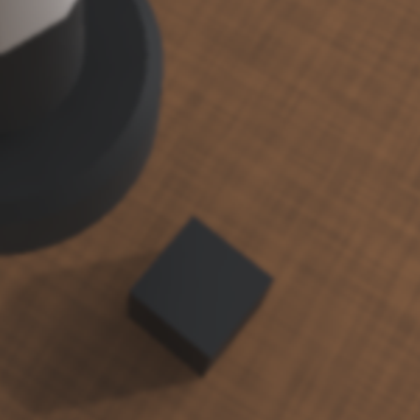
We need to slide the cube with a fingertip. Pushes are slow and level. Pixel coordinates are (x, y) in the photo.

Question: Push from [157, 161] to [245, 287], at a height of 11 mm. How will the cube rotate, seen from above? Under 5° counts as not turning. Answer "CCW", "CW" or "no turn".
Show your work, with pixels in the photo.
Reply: In the photo, it goes mostly down.
The center of mass is at [198, 298].
The push's line passes right of the center of mass.
Pushing down, right of the center of mass, turns it clockwise.
Answer: CW
